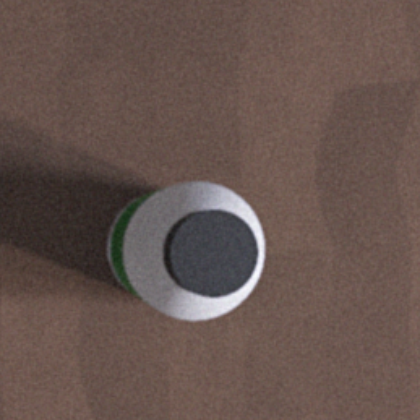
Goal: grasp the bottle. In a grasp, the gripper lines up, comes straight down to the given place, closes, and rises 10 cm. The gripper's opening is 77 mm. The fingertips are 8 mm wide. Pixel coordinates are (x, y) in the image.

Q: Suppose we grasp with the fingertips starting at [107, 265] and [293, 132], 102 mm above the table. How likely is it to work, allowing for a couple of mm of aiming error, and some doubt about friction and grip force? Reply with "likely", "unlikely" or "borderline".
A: unlikely
